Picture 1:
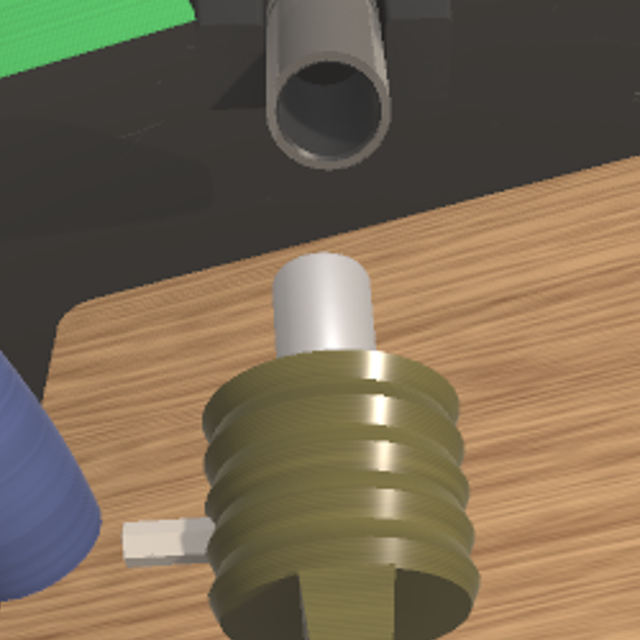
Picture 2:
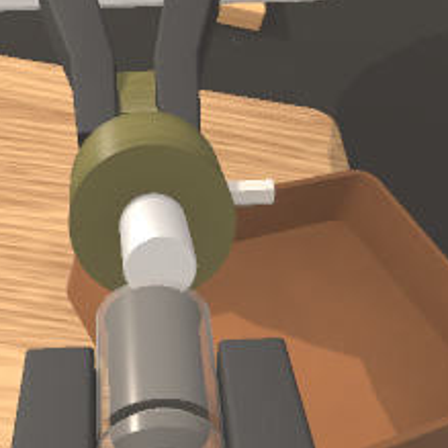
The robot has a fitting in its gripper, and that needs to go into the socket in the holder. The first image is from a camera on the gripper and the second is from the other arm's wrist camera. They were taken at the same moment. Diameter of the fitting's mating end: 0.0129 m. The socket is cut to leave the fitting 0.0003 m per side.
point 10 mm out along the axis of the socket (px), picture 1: (331, 151)
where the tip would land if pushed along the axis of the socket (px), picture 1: (315, 187)
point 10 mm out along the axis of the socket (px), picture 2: (150, 274)
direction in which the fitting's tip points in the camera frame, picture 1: [-0.08, -0.93, 0.36]
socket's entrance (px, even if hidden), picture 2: (153, 320)
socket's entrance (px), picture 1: (328, 112)
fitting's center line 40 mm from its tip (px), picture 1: (342, 560)
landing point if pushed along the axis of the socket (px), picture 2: (167, 369)
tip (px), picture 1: (320, 281)
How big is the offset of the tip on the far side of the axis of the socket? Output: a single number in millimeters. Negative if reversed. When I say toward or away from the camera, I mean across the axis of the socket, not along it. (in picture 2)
11.2
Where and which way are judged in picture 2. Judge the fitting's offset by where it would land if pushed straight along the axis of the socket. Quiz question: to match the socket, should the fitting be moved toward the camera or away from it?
Toward it
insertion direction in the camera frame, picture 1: [-0.05, -0.76, 0.65]
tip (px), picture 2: (160, 269)
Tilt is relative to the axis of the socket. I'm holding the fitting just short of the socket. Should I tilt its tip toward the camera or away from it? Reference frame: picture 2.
Away from the camera.
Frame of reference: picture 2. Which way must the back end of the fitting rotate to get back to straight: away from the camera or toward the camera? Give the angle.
Toward the camera, 19°
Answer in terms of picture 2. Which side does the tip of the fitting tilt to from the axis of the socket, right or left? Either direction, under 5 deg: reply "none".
none
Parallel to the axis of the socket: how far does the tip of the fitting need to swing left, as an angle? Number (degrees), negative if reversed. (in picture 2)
2
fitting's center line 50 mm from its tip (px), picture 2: (144, 176)
